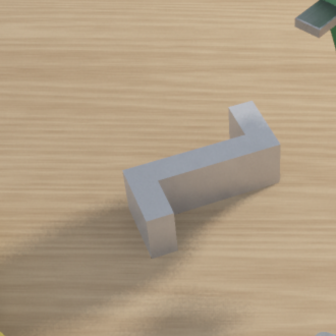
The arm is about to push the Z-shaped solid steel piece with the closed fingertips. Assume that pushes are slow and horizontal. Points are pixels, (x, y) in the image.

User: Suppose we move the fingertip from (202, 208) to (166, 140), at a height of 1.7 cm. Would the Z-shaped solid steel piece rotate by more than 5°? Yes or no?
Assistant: Yes
